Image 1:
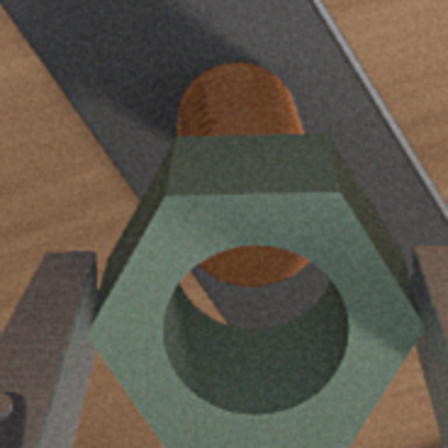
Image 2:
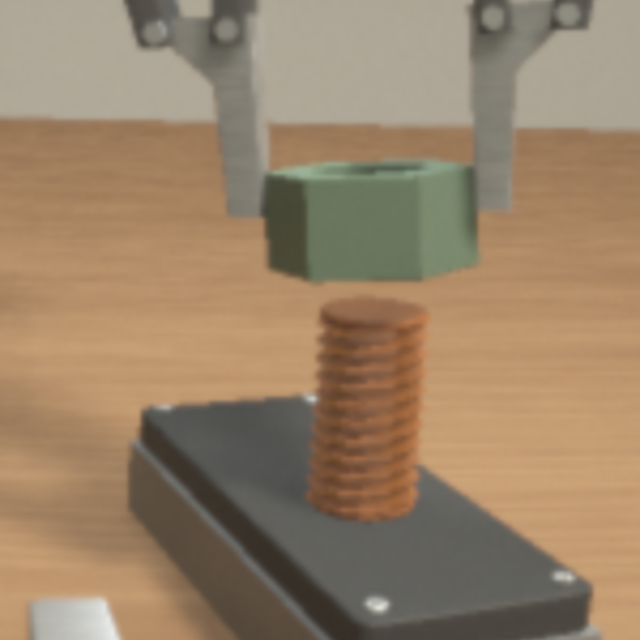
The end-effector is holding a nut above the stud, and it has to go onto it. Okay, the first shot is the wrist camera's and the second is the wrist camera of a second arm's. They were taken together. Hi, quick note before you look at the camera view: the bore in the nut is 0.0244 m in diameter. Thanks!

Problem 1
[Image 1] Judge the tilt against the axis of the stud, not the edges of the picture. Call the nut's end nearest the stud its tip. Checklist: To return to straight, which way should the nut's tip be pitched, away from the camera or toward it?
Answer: The tip should be pitched 4° toward the camera.
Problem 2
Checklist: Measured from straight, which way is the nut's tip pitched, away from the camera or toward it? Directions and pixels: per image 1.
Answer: The tip is pitched 4° away from the camera.
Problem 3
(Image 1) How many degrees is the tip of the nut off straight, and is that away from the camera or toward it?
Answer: 4°, away from the camera
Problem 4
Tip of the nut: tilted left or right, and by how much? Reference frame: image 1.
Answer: Right by 4°
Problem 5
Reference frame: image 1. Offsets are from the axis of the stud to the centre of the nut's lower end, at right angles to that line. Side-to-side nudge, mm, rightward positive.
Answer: 0.9 mm
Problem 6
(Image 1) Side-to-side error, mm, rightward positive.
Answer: -0.9 mm
